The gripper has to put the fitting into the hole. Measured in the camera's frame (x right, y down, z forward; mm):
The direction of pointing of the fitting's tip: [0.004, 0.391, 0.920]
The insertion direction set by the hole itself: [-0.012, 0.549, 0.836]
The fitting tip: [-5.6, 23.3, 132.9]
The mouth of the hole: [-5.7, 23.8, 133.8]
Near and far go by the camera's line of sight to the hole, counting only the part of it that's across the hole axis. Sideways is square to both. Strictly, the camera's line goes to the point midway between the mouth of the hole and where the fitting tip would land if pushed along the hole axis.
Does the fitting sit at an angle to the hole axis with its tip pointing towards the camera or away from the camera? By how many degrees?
away, 10°
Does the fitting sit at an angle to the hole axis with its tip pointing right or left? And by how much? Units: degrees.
right, 2°
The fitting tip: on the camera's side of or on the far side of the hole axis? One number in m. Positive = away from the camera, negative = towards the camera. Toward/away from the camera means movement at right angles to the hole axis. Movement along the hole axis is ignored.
-0.0001
